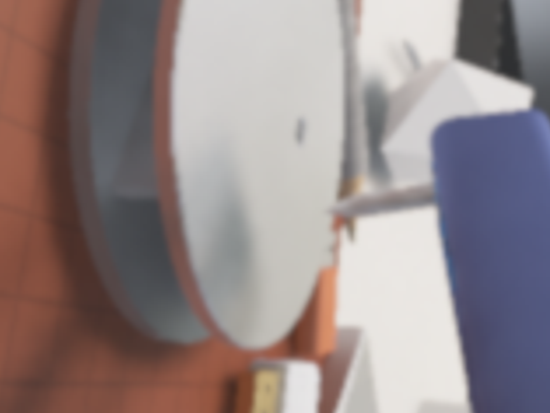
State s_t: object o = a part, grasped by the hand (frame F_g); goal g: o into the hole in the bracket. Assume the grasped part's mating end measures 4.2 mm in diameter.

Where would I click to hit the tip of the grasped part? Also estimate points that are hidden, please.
x=323, y=211
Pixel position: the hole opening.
x=301, y=132
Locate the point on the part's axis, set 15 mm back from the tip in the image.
x=413, y=198
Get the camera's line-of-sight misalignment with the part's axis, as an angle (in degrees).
87.9 degrees
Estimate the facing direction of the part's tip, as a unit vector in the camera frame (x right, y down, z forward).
[-0.99, 0.15, 0.03]
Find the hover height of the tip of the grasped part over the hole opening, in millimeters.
11.4 mm
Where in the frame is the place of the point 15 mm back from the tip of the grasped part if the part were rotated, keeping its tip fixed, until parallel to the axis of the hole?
x=412, y=216
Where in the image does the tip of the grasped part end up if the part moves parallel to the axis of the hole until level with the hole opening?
x=259, y=208
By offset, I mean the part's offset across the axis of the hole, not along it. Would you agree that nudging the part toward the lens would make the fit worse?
Yes
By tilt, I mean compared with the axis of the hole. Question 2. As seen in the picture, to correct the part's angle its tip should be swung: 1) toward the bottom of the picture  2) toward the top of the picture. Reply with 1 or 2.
2
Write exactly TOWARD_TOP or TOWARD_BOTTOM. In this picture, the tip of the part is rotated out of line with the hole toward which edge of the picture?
TOWARD_BOTTOM
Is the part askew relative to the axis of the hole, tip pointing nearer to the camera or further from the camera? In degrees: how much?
Hard to tell from this view: somewhere between 29.0 degrees nearer and 0.0 degrees. I'd look again from closer, or from another side.
